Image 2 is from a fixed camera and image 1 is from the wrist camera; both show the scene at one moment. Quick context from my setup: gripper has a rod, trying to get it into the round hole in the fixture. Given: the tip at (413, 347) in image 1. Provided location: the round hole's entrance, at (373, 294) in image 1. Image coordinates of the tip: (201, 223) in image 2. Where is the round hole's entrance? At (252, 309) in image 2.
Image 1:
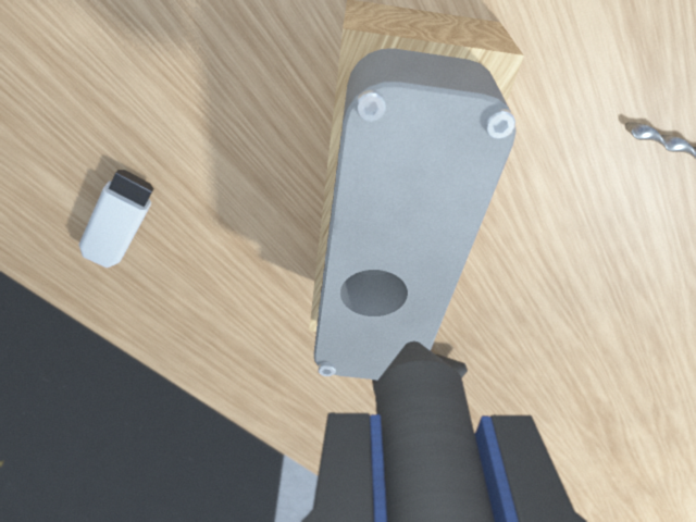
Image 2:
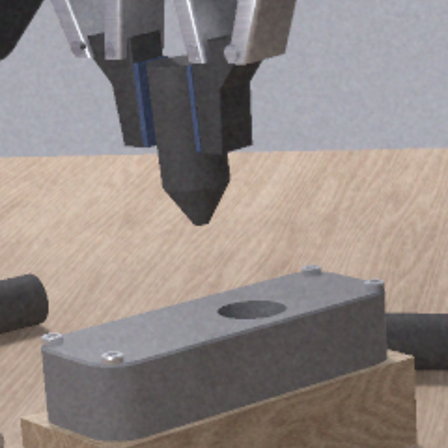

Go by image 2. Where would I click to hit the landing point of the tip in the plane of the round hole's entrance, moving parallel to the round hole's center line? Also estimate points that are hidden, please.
(207, 312)
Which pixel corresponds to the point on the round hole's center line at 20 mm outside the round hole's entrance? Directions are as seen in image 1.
(374, 346)
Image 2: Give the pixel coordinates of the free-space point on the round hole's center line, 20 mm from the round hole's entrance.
(248, 244)
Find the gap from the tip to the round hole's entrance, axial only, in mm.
27.4 mm
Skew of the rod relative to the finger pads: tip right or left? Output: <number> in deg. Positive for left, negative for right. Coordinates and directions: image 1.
0
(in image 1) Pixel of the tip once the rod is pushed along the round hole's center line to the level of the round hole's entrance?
(406, 272)
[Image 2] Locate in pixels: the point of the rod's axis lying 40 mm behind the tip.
(184, 89)
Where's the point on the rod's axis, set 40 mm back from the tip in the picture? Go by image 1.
(436, 515)
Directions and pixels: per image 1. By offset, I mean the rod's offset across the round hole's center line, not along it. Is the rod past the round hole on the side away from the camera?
No
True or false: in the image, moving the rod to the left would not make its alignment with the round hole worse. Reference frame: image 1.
True
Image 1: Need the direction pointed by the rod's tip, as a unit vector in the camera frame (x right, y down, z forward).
[0.00, -0.64, 0.77]
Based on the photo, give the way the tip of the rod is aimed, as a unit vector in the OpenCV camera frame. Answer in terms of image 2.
[0.10, 0.94, 0.33]
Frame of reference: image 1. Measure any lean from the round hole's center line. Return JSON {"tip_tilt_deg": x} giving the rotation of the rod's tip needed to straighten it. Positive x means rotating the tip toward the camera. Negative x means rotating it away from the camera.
{"tip_tilt_deg": 2}
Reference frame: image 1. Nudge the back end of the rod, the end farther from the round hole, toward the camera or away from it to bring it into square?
Away from it
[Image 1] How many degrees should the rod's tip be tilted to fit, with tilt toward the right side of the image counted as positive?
2°
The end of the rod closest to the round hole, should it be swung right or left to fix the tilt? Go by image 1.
It should be swung right.
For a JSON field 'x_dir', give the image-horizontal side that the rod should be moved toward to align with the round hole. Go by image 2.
right
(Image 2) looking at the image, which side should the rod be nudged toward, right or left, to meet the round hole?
right
